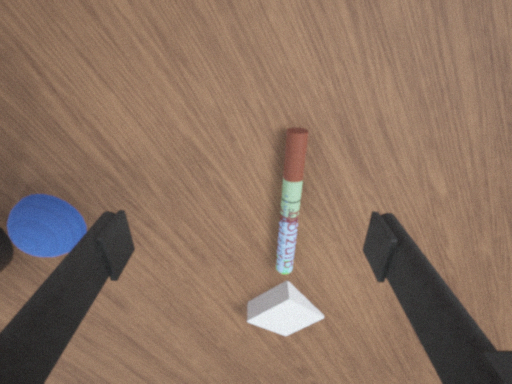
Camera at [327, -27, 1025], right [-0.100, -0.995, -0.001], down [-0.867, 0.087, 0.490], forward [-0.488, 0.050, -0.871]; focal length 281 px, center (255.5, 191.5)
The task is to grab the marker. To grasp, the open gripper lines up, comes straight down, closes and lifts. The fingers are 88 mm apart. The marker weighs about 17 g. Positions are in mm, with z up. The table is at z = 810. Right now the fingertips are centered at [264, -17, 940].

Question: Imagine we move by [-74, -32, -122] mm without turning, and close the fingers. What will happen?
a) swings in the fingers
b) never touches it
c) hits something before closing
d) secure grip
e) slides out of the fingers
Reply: d

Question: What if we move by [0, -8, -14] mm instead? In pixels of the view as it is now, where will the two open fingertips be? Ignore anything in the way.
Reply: [162, 207] and [373, 208]

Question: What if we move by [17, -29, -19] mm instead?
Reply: [206, 159] and [427, 160]

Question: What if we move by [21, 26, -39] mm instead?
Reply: [94, 147] and [285, 148]

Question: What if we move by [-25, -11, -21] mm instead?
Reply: [187, 243] and [371, 244]
